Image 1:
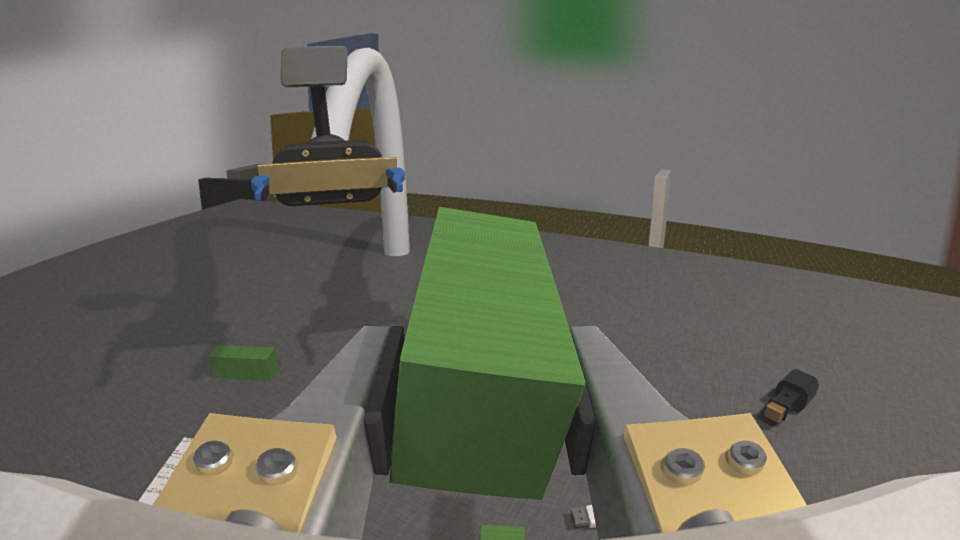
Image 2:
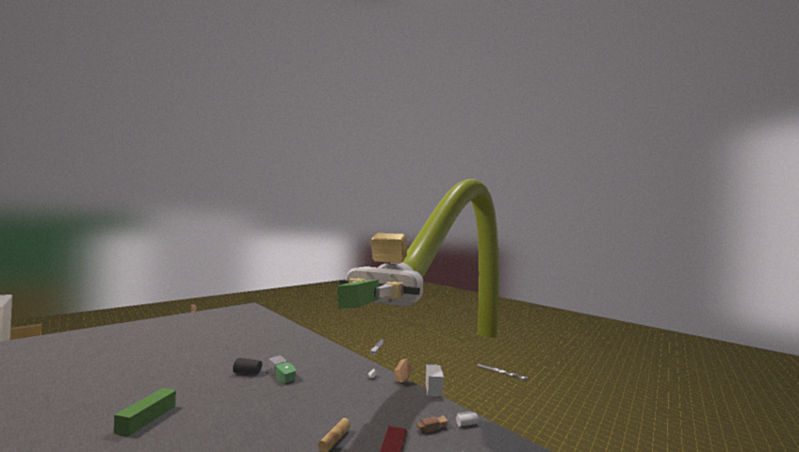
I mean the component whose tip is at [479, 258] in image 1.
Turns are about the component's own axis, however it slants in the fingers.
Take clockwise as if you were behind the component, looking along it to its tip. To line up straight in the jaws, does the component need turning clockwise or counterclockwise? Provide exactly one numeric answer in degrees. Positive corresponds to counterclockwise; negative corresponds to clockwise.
10
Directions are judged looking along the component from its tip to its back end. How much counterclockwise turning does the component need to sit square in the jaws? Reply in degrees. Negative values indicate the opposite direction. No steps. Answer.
-10
